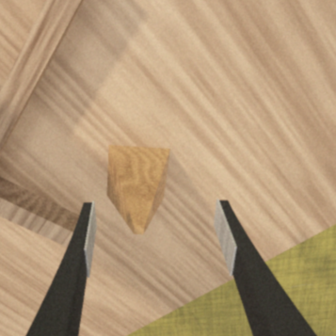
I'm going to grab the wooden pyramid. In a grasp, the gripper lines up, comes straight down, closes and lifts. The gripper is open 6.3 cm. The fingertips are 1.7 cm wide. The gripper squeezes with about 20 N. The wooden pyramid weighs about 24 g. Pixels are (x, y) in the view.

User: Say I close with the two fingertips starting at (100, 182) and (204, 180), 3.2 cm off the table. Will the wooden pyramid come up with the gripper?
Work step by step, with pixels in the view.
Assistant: Way in: clear.
The fingers overlap it by 1.9 cm from their tips.
Width at the pads: 2.2 cm
Once gripped, the pads press on it about 20° from head-on.
Weight: about 24 g
Center of mass: (137, 186), 0.8 cm horizontally from the middle of where it's gripped
The pads can hold that.
Answer: Yes
